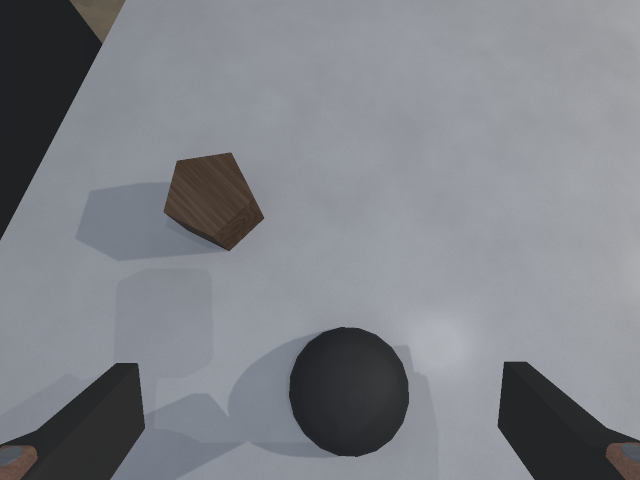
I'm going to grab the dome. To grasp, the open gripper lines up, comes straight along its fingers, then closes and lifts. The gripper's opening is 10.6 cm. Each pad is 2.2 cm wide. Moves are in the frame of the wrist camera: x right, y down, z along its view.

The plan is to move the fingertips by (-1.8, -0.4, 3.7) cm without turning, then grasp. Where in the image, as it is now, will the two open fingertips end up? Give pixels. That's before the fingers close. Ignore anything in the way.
(141, 347) and (407, 345)

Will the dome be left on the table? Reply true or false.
true

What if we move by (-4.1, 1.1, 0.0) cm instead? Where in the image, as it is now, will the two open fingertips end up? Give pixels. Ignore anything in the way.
(1, 434) and (360, 433)

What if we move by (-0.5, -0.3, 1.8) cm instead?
(152, 364) and (460, 363)
